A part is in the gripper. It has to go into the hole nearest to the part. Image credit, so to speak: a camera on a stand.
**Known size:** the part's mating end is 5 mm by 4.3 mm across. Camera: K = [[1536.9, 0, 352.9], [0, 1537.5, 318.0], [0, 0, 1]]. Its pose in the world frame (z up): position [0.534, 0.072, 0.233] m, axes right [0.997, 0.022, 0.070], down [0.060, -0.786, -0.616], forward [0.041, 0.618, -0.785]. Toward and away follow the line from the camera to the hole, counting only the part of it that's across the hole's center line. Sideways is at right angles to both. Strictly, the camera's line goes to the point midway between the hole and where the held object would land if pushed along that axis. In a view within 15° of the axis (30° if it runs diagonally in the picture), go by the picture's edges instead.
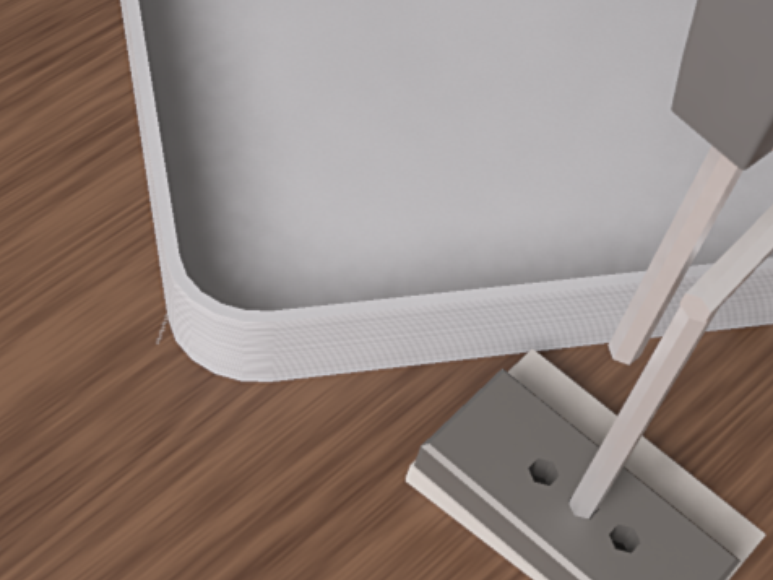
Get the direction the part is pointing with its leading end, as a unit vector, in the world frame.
[-0.08, 0.06, -0.99]

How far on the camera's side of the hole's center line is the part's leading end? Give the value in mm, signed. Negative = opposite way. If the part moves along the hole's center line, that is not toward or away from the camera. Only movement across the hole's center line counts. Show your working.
Leading end at (623, 351), hole at (543, 471)
Gap along the axis ≈ 40.9 mm
Pushed straight in, it lands at (554, 480)
Its miss has a component of 2.2 px towards the camera
Scale that way ≈ 4.92 px/mm
Offset = 2.2 / 4.92 = 0.4 mm
So: 0.4

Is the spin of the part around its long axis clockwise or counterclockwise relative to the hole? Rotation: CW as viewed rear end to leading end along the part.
Clockwise

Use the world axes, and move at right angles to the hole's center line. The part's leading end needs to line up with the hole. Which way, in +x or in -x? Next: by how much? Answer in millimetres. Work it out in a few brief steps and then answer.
Move right ≈ -2.3 mm, along [0.89, -0.44, -0.10]
Move away from the camera ≈ 0.4 mm, along [0.45, 0.90, 0.02]
x: -2.3 × 0.89 + 0.4 × 0.45 = -1.9 mm
So: -x, 1.9 mm

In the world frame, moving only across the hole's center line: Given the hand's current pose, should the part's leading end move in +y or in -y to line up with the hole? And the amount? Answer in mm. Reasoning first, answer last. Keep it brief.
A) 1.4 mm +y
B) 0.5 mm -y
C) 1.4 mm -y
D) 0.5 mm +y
Move right ≈ -2.3 mm, along [0.89, -0.44, -0.10]
Move away from the camera ≈ 0.4 mm, along [0.45, 0.90, 0.02]
y: -2.3 × -0.44 + 0.4 × 0.9 = 1.4 mm
So: A

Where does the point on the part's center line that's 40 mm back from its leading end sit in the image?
(713, 183)

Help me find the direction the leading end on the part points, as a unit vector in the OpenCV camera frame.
[-0.15, 0.56, 0.82]

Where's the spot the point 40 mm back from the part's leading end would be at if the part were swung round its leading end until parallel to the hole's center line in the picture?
(713, 184)
